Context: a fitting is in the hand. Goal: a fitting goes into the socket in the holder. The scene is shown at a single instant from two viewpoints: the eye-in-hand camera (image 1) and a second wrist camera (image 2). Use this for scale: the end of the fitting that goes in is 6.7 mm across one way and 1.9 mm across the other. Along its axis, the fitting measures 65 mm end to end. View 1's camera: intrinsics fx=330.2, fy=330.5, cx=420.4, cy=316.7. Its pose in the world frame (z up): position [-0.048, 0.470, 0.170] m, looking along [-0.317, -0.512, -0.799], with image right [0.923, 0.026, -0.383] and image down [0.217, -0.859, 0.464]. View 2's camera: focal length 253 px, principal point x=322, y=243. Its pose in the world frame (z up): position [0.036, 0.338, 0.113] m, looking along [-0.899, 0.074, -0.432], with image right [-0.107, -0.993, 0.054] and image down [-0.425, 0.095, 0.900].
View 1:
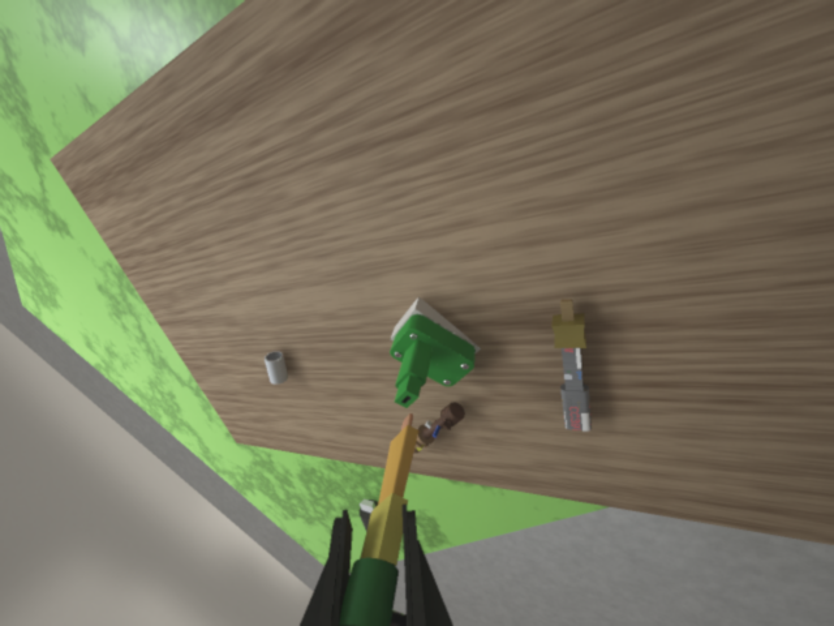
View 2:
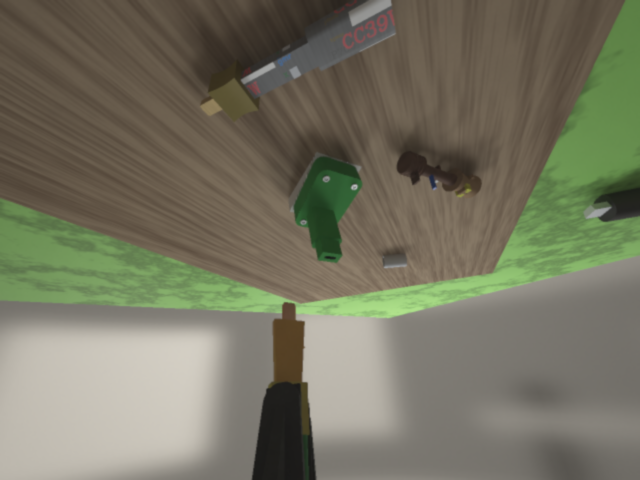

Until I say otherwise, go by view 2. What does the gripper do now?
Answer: Tilt the fitting's rear end 5° to the right, pivoting on its tip. Move the fitting 2.53 cm to the right and 0.54 cm further from the camera. Then slide it straight in.

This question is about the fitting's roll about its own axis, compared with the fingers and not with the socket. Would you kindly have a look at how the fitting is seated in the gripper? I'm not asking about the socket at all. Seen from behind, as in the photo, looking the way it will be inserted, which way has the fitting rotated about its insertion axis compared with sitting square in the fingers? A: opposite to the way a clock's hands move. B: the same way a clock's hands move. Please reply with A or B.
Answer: B

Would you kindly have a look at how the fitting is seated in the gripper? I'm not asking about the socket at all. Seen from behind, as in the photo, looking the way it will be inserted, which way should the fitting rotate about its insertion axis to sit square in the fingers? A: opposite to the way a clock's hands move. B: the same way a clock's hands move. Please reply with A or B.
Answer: A
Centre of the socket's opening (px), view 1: x=406, y=399
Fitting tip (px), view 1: x=408, y=417
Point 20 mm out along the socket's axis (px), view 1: x=397, y=434
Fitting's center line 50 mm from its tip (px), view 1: x=377, y=560
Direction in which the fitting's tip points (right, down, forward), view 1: [0.14, -0.55, 0.83]
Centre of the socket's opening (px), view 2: x=330, y=257
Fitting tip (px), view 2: x=289, y=303
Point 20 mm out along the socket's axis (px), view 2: x=337, y=287
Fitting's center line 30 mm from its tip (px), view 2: x=288, y=369
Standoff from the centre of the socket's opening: 2.66 cm
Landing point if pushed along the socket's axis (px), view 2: x=285, y=259
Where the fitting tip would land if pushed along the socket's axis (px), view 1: x=420, y=368
